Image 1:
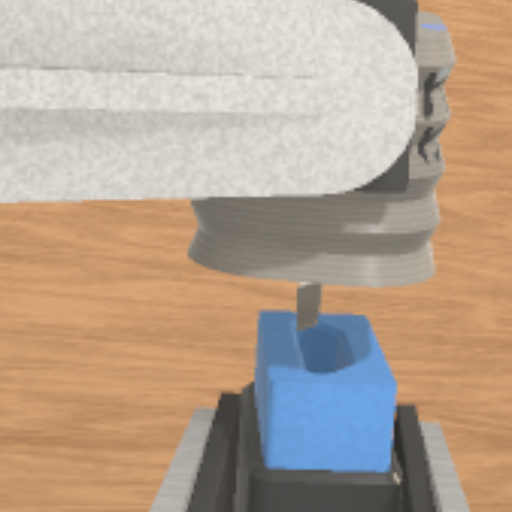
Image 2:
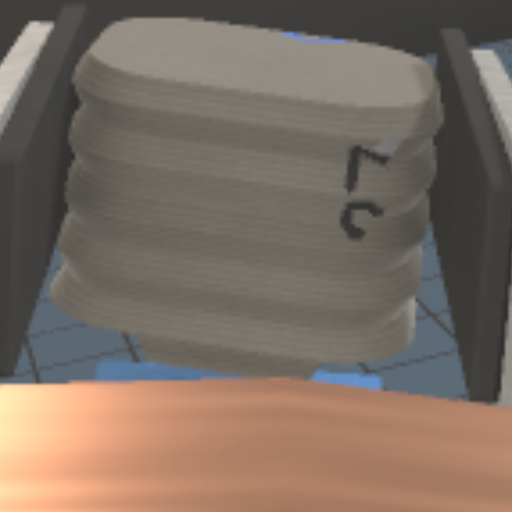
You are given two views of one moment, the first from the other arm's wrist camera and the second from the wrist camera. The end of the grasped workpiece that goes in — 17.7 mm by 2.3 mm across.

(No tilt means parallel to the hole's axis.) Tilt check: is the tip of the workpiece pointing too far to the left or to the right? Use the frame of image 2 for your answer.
left
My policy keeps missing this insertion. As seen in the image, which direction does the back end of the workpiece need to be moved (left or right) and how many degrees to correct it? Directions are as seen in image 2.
Left, 3 degrees
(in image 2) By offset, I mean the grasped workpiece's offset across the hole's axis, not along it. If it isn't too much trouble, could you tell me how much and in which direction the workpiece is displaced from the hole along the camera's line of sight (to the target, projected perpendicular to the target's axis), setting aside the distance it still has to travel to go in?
1.5 mm toward the camera
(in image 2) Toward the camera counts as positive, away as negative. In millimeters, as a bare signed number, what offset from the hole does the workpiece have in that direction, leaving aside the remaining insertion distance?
1.5
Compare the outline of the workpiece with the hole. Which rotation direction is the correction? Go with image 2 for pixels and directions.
Counterclockwise
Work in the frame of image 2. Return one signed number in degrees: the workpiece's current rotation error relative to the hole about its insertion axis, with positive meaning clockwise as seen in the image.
7
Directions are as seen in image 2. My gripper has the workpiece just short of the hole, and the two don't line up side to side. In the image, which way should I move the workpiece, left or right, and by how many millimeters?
Right, 1.2 mm
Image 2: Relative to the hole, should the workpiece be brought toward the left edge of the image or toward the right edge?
It should be brought toward the right edge.
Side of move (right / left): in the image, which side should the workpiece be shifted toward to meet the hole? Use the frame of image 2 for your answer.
Right
